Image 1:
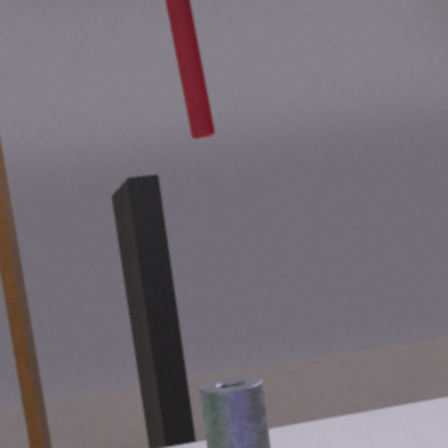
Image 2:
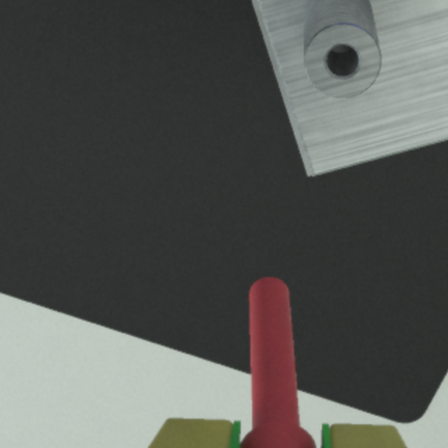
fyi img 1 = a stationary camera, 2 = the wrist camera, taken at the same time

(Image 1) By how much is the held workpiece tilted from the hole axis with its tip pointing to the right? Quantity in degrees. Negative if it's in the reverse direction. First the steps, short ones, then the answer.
Tip at [203, 136]
30 mm back along its center line: [183, 29]
If it were straight, that would be at [189, 29]
The difference has a component of 6.2 px to the left
At about 3.54 px/mm, that's 6.2 / 3.54 = 1.8 mm
Its rear end leans asin(1.8 / 30) = 3° that way, so its tip points to the right
So: 3
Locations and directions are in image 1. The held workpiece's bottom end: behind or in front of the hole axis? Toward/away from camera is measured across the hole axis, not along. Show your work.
Image 1: tip at [203, 136], hole at [230, 384]
Image 2: tip at [269, 293], hole at [342, 61]
Let g be the gap along the axis, d the offset away from image 1's camera, and s the offset to the right in image 1
s ≈ 1.8 mm
In image 1 it looks 71.5 mm out along the axis: 0.98 g + 0.19 d = 71.5
In image 2 it looks 37.8 mm out along the axis: 0.3 g + 0.75 d - 0.59 s = 37.8
Solving: g = 68.2 mm, d = 24.5 mm
So: behind
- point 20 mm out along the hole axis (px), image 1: [220, 311]
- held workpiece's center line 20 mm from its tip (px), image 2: [272, 358]
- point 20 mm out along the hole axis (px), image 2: [345, 91]
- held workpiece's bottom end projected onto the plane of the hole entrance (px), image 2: [278, 145]
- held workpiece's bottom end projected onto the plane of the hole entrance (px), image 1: [234, 368]
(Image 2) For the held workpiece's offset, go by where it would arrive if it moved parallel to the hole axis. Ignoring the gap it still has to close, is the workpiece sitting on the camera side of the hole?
No
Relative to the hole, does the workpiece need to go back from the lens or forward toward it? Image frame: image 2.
Forward toward the lens, 19.7 mm.
